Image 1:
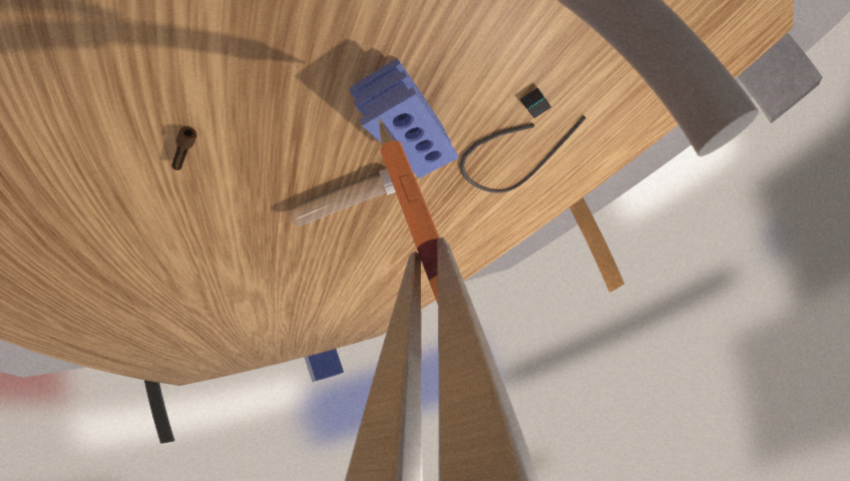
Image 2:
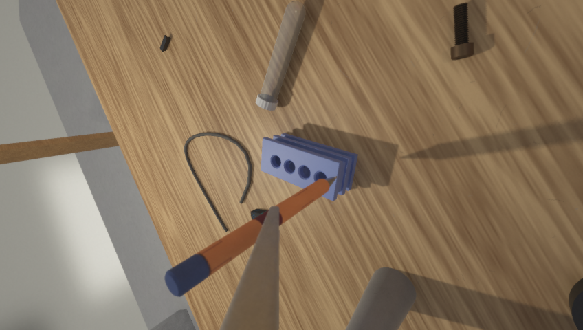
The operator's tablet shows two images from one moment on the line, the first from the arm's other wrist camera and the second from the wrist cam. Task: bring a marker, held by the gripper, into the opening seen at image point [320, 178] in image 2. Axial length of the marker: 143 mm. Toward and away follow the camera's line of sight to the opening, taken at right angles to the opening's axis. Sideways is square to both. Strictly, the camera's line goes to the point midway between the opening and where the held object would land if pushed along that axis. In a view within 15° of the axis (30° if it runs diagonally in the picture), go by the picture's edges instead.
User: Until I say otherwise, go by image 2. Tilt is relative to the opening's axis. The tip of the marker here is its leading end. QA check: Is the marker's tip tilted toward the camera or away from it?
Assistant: The tip is tilted 1.6° away from the camera.

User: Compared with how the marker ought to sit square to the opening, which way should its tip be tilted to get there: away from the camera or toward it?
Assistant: Toward it

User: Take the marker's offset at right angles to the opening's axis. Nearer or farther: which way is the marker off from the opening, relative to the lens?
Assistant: Nearer

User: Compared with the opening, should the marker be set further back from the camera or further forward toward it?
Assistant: Further back

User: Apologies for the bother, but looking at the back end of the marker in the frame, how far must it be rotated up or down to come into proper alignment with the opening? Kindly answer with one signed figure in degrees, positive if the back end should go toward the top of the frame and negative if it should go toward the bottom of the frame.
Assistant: +2.6°

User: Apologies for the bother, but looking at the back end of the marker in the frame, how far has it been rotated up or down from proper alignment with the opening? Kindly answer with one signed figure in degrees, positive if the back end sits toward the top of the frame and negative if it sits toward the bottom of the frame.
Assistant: -2.6°

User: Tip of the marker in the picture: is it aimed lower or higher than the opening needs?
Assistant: higher
